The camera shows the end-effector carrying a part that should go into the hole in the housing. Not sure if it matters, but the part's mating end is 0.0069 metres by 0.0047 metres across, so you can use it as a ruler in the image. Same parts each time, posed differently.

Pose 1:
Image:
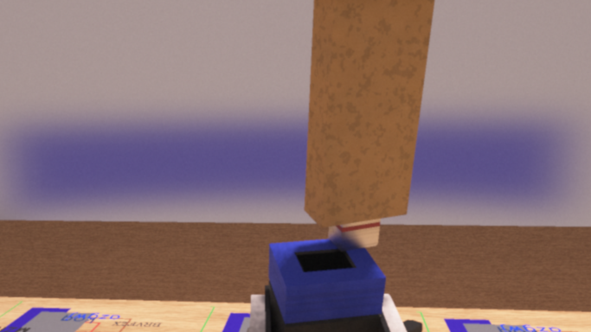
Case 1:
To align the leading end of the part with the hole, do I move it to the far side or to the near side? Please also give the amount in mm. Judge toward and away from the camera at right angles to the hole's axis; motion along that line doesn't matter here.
Near side, 6.3 mm
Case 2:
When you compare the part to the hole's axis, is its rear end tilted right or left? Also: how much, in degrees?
0 deg
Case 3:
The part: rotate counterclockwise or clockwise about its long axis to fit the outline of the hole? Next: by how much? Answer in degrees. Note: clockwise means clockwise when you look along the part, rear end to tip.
Clockwise, 9 deg
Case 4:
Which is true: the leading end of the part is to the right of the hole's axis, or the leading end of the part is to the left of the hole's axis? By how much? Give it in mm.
Right, 4.3 mm

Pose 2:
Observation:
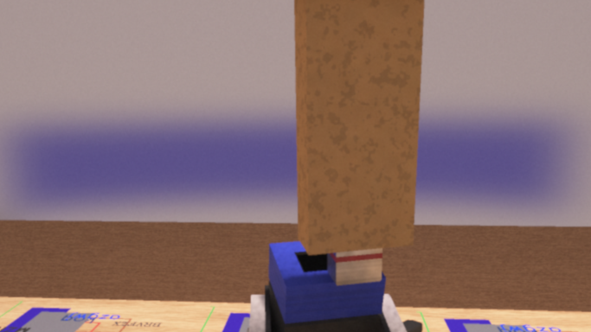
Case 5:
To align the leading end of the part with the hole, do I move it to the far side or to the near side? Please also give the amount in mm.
Far side, 5.4 mm
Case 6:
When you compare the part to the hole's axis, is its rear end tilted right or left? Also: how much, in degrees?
Left, 4 deg
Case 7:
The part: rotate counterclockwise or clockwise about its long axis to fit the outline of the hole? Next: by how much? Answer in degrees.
Counterclockwise, 1 deg
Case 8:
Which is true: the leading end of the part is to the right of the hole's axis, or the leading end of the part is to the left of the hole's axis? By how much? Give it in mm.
Right, 4.6 mm

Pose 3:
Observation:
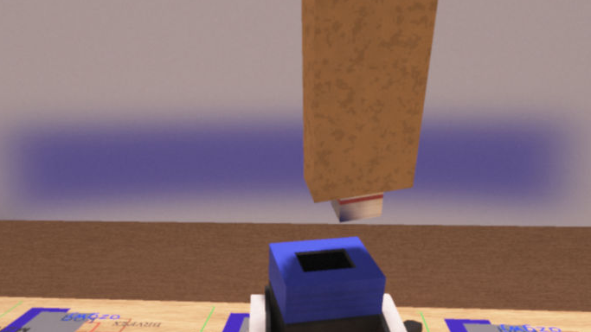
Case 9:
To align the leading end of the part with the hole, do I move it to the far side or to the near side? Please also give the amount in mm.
Near side, 4.7 mm
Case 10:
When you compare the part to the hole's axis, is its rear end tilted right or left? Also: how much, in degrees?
Left, 2 deg
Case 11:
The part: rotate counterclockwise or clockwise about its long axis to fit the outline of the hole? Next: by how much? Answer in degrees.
0 deg
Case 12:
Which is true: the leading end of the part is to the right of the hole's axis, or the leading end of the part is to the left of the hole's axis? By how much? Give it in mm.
Right, 4.3 mm

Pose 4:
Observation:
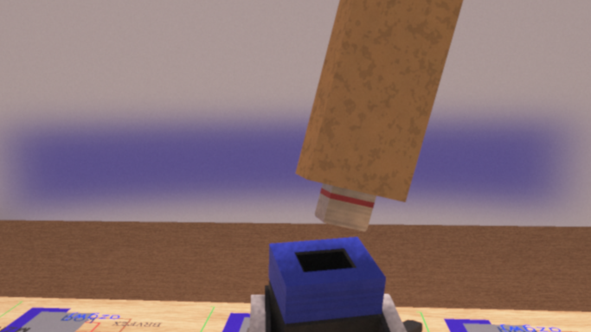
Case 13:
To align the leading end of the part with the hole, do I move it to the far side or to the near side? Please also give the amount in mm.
Far side, 2.4 mm
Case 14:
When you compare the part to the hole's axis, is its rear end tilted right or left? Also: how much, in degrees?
Right, 11 deg
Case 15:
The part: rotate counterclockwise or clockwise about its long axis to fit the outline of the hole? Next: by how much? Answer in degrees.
Counterclockwise, 1 deg
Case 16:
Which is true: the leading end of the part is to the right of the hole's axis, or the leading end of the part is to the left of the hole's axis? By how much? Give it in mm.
Right, 1.9 mm

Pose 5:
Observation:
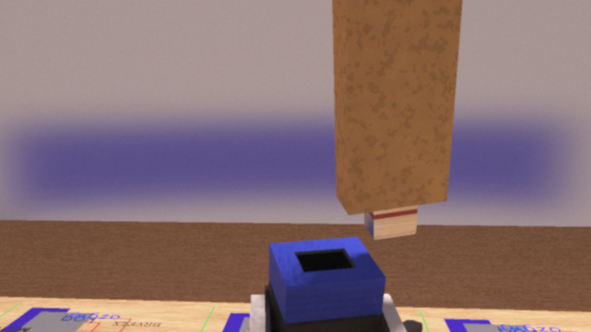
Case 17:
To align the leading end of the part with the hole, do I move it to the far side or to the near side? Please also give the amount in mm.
Near side, 3.5 mm
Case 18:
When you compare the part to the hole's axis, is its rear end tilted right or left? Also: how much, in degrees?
Left, 5 deg
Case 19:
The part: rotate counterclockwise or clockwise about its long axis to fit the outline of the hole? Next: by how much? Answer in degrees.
Counterclockwise, 1 deg
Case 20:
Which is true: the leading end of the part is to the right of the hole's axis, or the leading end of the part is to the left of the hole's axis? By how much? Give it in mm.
Right, 9.7 mm

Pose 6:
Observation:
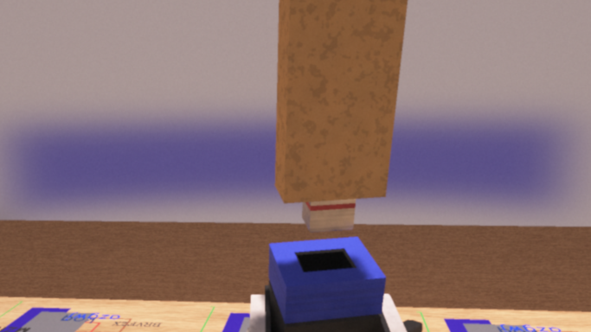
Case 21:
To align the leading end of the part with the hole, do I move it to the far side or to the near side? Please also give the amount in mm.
0.0 mm
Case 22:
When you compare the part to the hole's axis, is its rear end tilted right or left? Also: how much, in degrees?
0 deg
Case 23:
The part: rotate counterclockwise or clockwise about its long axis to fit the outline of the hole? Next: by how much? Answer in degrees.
0 deg
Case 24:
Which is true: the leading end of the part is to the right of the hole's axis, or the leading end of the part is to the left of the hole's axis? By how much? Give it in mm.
0.0 mm

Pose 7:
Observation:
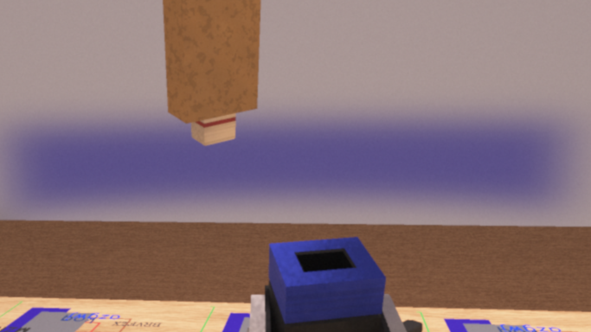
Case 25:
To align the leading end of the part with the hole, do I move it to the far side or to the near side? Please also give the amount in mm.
Near side, 25.8 mm
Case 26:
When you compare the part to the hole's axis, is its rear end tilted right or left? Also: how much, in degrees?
Right, 2 deg
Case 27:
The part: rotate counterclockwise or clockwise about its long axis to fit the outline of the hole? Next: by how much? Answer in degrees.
Clockwise, 26 deg
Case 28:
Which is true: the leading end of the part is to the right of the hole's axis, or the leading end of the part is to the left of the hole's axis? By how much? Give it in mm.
Left, 19.6 mm

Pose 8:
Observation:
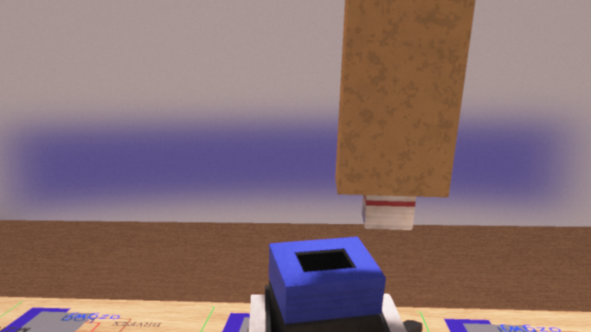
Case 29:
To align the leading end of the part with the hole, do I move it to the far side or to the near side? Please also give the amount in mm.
Far side, 1.5 mm
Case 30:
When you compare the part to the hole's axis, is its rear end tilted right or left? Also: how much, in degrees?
Left, 1 deg
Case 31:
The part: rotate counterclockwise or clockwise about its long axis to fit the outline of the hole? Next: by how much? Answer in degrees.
Counterclockwise, 14 deg
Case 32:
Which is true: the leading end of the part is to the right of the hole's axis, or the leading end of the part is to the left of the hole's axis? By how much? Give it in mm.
Right, 8.8 mm
